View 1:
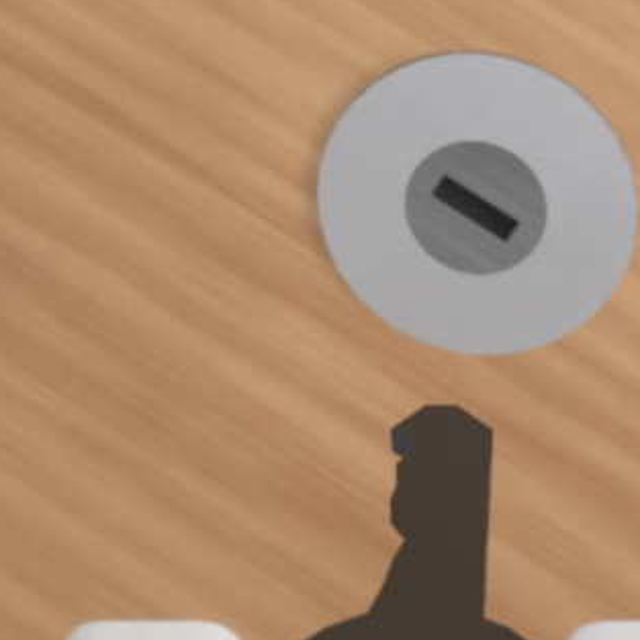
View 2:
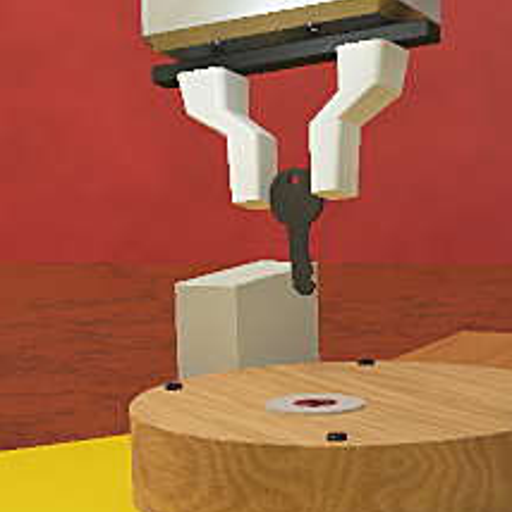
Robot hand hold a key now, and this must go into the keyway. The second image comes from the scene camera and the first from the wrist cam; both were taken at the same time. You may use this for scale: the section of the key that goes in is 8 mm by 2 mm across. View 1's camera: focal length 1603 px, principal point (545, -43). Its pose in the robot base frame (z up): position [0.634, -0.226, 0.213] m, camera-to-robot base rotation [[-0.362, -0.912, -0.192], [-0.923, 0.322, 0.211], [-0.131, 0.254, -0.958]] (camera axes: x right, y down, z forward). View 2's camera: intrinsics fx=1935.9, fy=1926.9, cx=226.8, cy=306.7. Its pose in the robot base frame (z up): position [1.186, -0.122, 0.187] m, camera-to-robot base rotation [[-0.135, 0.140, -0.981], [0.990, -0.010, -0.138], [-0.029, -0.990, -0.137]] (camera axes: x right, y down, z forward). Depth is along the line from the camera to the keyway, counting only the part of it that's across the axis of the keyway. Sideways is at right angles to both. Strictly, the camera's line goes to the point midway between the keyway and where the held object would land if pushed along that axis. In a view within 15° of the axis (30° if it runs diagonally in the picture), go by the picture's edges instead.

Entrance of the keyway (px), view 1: (475, 208)
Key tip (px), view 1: (441, 415)
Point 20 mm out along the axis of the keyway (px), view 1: (434, 303)
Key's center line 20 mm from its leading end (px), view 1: (422, 603)
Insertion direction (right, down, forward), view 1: [0.13, -0.25, 0.96]
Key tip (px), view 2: (306, 295)
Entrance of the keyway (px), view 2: (315, 402)
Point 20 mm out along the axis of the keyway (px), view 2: (314, 340)
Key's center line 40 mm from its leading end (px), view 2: (293, 170)
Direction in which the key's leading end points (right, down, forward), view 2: [0.10, 0.99, 0.00]
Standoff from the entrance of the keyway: 34.1 mm
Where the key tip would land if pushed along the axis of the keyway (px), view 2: (309, 400)
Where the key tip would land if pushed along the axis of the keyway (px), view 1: (509, 229)
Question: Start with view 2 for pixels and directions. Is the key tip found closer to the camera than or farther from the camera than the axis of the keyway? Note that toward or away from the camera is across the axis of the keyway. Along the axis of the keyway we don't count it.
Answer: Farther
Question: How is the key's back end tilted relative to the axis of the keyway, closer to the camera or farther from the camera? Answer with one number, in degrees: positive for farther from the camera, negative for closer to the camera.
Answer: 8
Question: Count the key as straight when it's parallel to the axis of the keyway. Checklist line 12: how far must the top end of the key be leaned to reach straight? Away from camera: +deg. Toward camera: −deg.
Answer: -8°
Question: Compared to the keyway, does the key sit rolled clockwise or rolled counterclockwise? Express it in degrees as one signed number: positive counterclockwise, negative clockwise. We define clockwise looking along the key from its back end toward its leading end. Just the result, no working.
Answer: 32
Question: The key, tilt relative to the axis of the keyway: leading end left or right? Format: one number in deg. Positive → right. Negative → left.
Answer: 4
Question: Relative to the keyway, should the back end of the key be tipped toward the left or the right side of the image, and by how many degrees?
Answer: Toward the right side, 4 degrees
